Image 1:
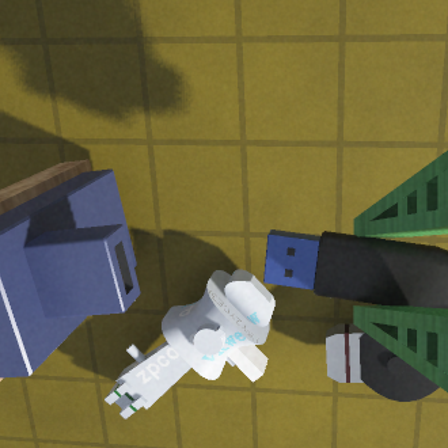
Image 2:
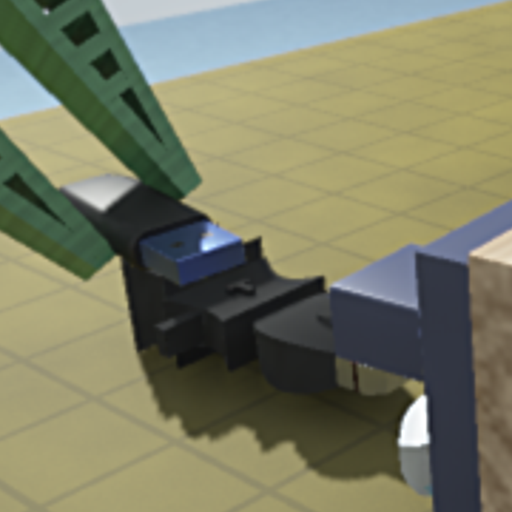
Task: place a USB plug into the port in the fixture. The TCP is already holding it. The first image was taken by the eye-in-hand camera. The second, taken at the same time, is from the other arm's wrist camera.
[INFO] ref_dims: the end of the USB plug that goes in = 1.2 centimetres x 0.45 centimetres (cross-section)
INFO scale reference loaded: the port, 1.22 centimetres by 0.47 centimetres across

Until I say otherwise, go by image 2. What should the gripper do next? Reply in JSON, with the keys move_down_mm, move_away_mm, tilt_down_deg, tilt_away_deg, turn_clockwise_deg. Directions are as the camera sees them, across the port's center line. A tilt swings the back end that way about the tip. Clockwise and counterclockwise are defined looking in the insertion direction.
{"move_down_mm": -1.1, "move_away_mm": -1.7, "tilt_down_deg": 8, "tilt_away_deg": -11, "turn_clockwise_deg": -2}
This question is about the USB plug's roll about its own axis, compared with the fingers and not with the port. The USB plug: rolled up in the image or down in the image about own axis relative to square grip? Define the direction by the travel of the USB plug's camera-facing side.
Up
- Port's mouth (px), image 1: [124, 267]
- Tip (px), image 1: [267, 255]
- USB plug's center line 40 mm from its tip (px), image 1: [439, 280]
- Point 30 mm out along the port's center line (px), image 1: [246, 256]
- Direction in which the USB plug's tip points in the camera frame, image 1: [-0.99, -0.14, 0.08]
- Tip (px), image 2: [212, 262]
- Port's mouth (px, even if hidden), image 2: [373, 298]
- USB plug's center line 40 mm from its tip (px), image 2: [97, 200]
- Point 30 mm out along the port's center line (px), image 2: [226, 259]
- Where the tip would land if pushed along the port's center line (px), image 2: [378, 307]
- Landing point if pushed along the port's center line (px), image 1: [128, 268]
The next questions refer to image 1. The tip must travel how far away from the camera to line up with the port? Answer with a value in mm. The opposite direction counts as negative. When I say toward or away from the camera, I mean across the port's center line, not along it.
-2.0
